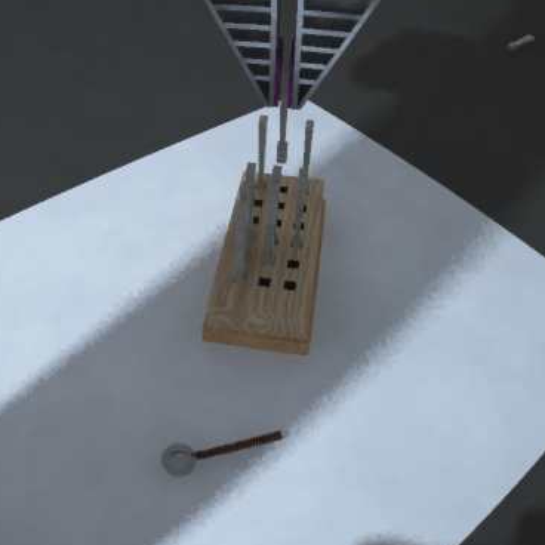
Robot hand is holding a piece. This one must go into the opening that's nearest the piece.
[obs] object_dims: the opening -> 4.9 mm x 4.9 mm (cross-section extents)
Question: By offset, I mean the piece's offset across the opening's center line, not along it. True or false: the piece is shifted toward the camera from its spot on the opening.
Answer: True
